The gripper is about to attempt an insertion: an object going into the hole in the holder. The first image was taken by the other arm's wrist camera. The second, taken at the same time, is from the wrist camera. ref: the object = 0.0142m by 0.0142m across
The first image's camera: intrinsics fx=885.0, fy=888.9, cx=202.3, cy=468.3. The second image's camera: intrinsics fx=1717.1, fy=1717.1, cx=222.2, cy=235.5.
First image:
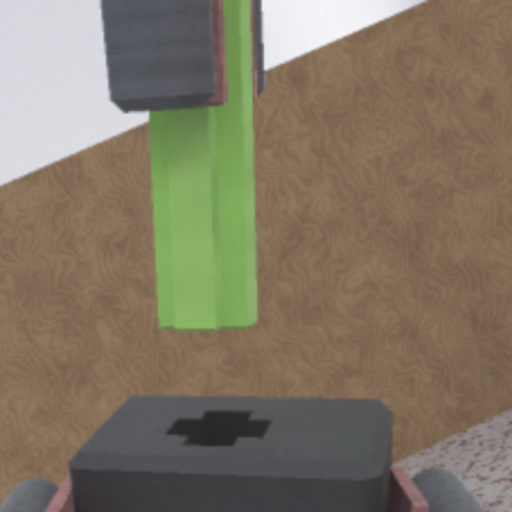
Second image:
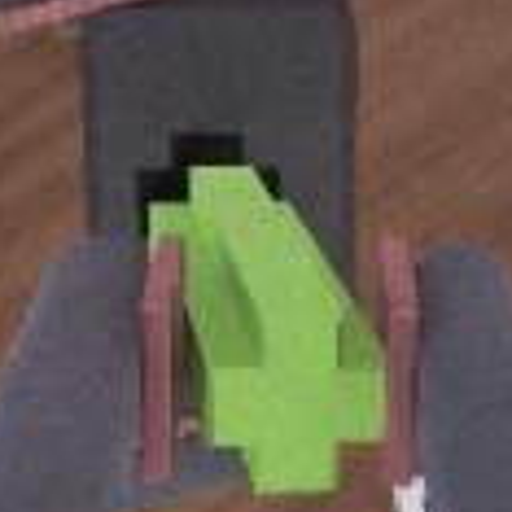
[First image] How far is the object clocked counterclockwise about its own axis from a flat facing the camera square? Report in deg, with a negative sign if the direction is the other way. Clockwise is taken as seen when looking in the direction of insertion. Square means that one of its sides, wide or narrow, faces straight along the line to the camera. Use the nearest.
-16
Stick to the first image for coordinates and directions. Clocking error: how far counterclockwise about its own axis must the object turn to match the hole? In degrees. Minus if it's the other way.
2
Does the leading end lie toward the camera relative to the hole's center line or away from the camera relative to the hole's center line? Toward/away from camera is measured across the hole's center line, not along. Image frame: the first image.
away
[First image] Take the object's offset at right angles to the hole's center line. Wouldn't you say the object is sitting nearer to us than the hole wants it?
No
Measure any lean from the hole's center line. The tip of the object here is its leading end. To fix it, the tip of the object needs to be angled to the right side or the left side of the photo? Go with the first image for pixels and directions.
It needs to be angled to the right side.
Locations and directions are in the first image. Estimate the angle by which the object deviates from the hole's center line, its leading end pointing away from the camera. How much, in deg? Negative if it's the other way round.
-9
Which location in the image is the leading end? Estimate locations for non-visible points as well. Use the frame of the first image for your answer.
(208, 327)
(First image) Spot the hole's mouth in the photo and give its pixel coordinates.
(218, 427)
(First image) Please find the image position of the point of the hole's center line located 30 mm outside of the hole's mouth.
(206, 235)
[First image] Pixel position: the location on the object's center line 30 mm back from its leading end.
(201, 121)
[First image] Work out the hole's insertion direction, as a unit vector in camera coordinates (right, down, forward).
[0.07, 0.92, 0.39]
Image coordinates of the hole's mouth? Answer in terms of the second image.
(207, 202)
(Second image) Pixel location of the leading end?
(219, 231)
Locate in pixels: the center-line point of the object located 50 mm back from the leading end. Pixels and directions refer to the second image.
(297, 400)
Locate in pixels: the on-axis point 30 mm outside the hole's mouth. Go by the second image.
(192, 283)
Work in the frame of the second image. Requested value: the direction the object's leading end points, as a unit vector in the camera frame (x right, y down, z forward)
[-0.12, -0.26, 0.96]
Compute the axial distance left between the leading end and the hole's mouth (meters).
0.0157 m
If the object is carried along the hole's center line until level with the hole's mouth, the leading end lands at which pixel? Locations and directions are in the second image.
(225, 193)
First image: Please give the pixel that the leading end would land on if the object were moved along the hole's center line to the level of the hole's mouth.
(214, 422)
